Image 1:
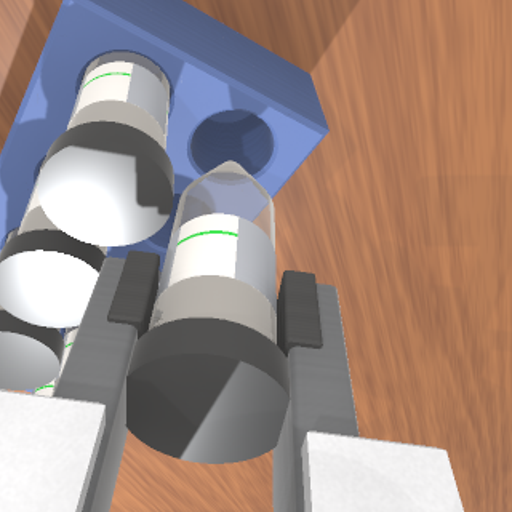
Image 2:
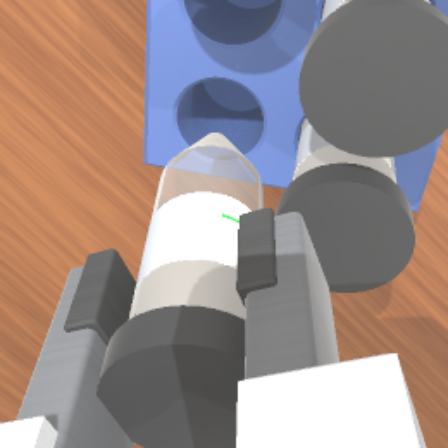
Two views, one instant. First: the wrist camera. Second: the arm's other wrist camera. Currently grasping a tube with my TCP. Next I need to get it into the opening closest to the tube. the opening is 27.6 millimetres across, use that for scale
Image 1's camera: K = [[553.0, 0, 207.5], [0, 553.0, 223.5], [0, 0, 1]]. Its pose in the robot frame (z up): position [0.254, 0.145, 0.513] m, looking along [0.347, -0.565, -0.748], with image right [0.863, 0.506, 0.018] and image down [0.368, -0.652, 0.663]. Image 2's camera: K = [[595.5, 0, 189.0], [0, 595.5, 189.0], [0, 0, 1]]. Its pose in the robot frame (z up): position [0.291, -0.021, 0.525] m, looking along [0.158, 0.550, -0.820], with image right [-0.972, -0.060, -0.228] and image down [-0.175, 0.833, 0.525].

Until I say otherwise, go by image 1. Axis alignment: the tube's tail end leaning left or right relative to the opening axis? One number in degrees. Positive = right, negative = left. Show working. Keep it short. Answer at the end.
Tip at (230, 170)
50 mm back along its center line: (219, 275)
If it were straight, that would be at (240, 292)
The difference has a component of 19.6 px left
At about 4.18 px/mm, that's 19.6 / 4.18 = 4.7 mm
Its tail end leans asin(4.7 / 50) = 5° that way, so its tip points right
Answer: -5

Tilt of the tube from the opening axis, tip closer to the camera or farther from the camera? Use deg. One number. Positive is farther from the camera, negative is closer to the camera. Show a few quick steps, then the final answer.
If it were straight, the tube would be seen about 36° from end-on
It's seen about 30° from end-on
Its tail end leans 36 - 30 = 6° closer to the camera, so its tip points farther from the camera
Answer: 6

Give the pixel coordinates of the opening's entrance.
(232, 149)

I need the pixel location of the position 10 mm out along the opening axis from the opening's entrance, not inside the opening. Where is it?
(234, 166)

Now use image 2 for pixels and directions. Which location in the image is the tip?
(215, 142)

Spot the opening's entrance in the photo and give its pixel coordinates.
(218, 122)

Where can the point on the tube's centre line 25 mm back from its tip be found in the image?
(210, 192)

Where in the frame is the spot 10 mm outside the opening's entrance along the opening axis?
(212, 137)

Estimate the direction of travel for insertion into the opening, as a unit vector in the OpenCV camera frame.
[0.23, -0.52, 0.82]

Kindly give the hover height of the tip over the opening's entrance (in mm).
12.7

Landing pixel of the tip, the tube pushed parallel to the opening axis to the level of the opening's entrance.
(223, 123)

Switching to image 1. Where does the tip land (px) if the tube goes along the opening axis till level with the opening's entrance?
(228, 147)

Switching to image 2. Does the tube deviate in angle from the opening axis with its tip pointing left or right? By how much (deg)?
9° left

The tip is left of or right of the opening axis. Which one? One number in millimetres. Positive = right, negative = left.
1.4

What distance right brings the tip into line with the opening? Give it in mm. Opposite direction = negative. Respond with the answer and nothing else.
-1.4
